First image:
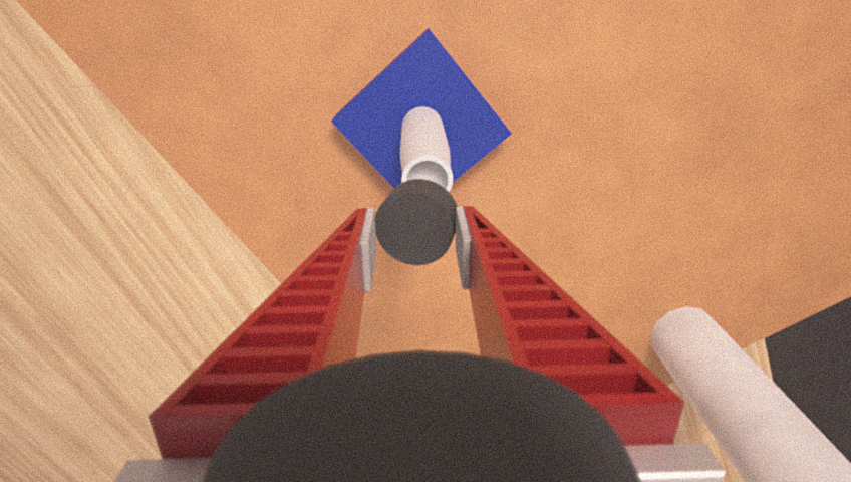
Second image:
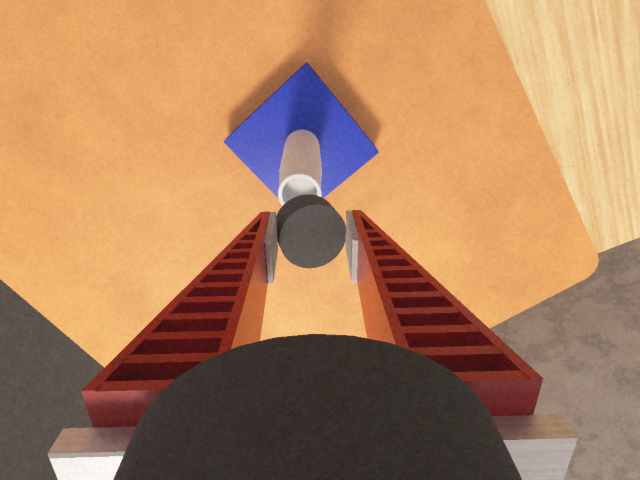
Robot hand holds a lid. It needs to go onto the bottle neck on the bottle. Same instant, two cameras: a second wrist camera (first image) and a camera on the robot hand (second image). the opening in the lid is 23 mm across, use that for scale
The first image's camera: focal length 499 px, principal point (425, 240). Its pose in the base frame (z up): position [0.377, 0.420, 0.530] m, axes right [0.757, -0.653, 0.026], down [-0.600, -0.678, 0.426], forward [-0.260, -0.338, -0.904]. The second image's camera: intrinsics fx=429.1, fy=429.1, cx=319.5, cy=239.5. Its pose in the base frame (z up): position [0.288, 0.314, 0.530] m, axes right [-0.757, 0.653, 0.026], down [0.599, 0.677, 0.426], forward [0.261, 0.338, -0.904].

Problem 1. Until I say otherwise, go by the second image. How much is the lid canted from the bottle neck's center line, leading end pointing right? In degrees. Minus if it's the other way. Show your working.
Leading end at (305, 225)
10 mm back along its center line: (311, 234)
If it were straight, that would be at (305, 235)
The difference has a component of 6.0 px right
At about 2.53 px/mm, that's 6.0 / 2.53 = 2.4 mm
Its back end leans asin(2.4 / 10) = 14° that way, so its leading end points left
Answer: -14

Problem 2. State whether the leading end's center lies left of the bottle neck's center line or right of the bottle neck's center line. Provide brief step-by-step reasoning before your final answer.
Leading end at (305, 225), bottle neck at (299, 194)
Gap along the axis ≈ 38.5 mm
Pushed straight on, it lands at (306, 194)
Its miss has a component of 6.4 px right
Scale that way ≈ 2.01 px/mm
Offset = 6.4 / 2.01 = 3.2 mm
Answer: Right

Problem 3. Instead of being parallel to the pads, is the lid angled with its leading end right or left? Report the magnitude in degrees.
Left, 14°
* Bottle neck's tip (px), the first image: (427, 180)
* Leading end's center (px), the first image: (421, 214)
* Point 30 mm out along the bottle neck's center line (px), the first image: (429, 206)
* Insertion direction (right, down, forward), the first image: [-0.03, -0.43, 0.90]
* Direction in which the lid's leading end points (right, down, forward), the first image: [0.21, -0.43, 0.88]
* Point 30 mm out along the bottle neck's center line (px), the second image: (298, 217)
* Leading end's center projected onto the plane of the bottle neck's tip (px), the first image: (419, 180)
